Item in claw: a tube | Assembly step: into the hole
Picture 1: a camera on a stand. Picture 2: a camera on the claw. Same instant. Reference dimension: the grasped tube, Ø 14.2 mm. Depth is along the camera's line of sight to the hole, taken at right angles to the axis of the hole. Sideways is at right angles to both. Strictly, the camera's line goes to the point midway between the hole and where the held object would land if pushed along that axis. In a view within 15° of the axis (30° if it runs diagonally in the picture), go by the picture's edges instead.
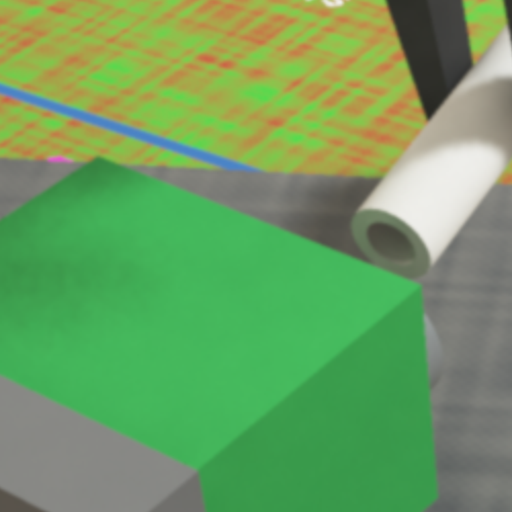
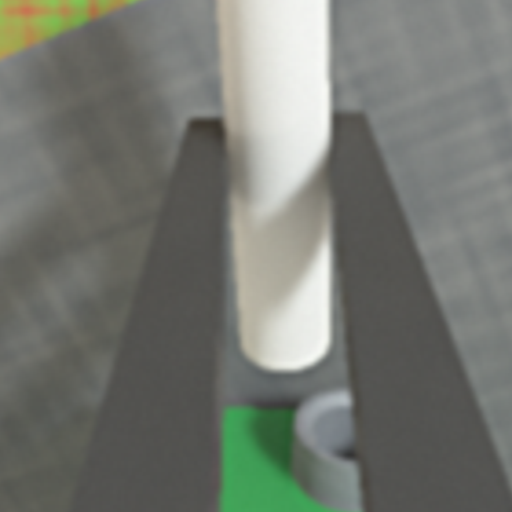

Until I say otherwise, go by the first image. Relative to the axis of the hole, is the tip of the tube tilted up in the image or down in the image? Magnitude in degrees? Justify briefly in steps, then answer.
Tip at [390, 243]
30 mm back along its center line: [484, 122]
If it were straight, that would be at [503, 154]
The difference has a component of 36.4 px up in the image
At about 6.18 px/mm, that's 36.4 / 6.18 = 5.9 mm
Its rear end leans asin(5.9 / 30) = 11° that way, so its tip points down in the image
Final answer: down, 11°
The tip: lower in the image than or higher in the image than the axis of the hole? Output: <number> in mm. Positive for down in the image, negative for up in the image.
-10.4
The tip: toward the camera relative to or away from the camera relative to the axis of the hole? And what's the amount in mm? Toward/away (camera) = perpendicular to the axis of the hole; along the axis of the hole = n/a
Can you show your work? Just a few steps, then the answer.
The first image: tip at [390, 243], hole at [388, 335]
The second image: tip at [284, 337], hole at [355, 426]
Let g be the gap along the axis, d the offset away from the first image's camera, and s the offset downward in the first image
s ≈ -10.4 mm
In the first image it looks 9.4 mm out along the axis: 0.8 g - 0.6 d - 0.01 s = 9.4
In the second image it looks 12.0 mm out along the axis: 0.78 g + 0.38 d + 0.49 s = 12.0
Solving: g = 17.9 mm, d = 8.3 mm
Final answer: away, 8.3 mm
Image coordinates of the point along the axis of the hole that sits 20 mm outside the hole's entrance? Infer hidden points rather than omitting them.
[468, 268]
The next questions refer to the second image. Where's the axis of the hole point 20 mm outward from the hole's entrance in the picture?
[367, 326]
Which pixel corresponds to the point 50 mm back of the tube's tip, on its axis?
[274, 67]
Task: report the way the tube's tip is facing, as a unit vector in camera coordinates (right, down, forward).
[0.04, 0.83, 0.56]
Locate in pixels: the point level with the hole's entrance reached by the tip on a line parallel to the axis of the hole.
[277, 426]
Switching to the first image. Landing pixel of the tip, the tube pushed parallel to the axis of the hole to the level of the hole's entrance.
[317, 301]
